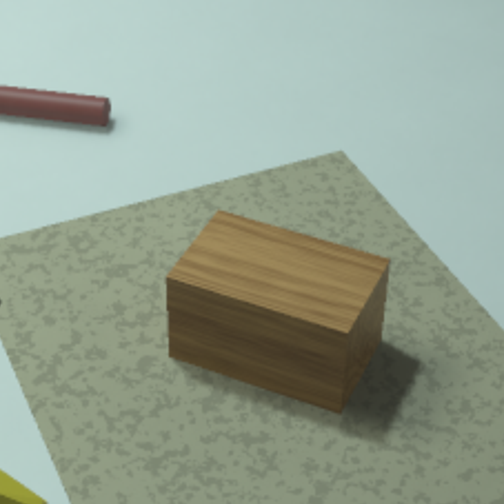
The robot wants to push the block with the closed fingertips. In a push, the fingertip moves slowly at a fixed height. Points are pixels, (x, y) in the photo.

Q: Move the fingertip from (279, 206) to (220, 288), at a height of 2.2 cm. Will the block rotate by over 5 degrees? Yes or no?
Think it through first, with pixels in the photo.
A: In the photo, it goes mostly down.
The center of mass is at (277, 309).
The push's line passes left of the center of mass.
Pushing down, left of the center of mass, turns it counterclockwise.
Answer: Yes
